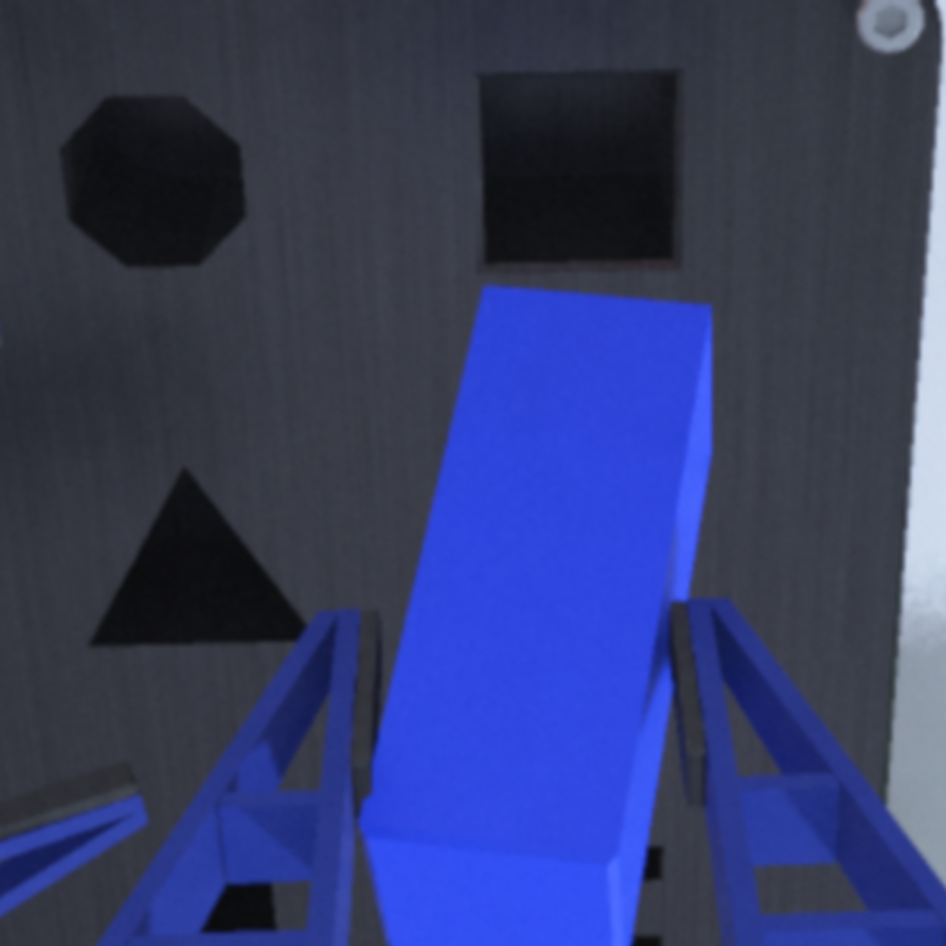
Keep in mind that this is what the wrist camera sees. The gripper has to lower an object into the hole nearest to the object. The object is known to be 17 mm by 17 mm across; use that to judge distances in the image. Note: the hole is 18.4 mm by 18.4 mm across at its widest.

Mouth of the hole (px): [578, 174]
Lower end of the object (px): [602, 364]
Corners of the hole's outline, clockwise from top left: [478, 81], [676, 77], [674, 263], [484, 267]
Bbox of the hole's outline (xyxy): [478, 77, 676, 267]
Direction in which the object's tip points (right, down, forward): [0.16, -0.84, 0.51]
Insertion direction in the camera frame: [-0.03, -0.56, 0.83]
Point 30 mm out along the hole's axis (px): [590, 304]
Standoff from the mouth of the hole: 51.3 mm
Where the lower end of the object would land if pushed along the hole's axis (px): [579, 128]
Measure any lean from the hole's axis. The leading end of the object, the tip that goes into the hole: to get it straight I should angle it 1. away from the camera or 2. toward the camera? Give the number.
1
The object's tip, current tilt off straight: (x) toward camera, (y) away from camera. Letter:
x
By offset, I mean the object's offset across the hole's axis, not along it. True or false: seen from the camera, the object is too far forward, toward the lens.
True
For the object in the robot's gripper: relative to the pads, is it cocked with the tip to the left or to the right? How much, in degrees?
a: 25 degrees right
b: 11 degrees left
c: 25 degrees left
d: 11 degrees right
d
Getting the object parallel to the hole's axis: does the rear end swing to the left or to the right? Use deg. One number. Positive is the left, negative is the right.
-13
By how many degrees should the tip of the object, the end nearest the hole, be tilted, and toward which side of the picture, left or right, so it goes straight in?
13° to the left
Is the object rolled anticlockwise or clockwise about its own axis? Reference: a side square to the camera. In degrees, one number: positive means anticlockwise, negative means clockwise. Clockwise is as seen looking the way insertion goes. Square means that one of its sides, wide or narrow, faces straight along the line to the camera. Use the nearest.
9
